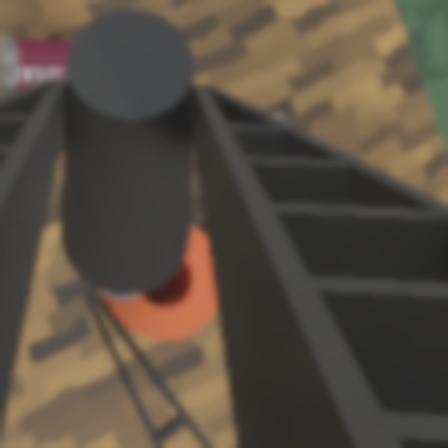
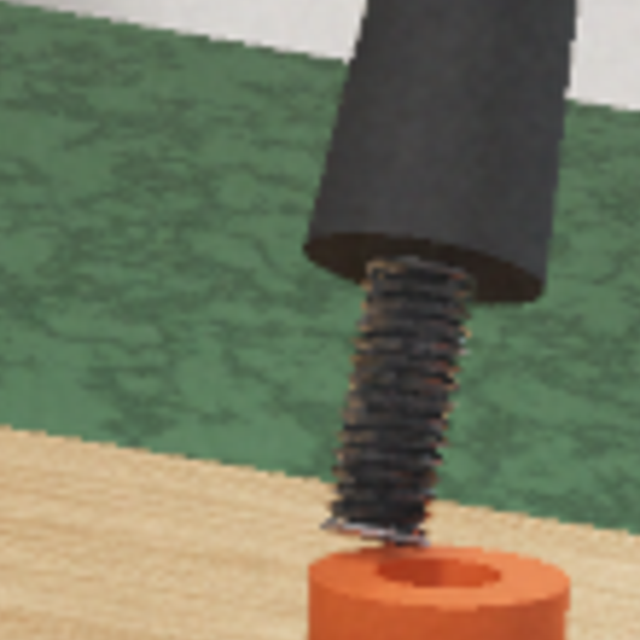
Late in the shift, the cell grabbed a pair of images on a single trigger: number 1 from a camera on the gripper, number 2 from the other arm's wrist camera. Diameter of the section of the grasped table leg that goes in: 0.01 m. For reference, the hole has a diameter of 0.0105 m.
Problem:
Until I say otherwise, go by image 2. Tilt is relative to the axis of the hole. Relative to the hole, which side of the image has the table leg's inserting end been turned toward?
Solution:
Left
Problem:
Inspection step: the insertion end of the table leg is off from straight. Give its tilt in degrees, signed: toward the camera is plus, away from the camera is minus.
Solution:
15°
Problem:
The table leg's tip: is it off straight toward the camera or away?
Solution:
Toward, by 15°.
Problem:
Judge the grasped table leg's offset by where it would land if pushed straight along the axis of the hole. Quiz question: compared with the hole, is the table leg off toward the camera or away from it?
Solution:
Away from it
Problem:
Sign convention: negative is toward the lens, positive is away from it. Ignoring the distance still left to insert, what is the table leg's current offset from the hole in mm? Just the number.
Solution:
5
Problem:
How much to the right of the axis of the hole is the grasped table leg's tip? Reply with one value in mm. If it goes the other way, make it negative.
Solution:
-5
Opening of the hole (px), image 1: (164, 278)
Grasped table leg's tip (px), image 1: (123, 275)
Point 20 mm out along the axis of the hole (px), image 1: (177, 277)
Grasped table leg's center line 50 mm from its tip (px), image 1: (127, 159)
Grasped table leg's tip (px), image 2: (374, 539)
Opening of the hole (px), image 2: (438, 572)
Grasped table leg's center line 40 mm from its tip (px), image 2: (458, 83)
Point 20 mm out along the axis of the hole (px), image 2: (448, 326)
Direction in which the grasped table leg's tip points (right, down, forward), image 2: [-0.18, 0.98, -0.02]
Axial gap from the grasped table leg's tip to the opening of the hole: 2 mm
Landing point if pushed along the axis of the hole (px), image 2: (373, 556)
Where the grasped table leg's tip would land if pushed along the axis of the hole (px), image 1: (123, 275)
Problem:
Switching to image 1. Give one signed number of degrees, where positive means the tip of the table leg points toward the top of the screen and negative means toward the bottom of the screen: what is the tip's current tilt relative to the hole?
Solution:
-17
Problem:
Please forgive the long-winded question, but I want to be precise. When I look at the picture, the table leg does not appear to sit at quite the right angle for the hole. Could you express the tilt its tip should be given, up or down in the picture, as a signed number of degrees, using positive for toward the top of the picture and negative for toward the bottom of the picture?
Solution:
+17°
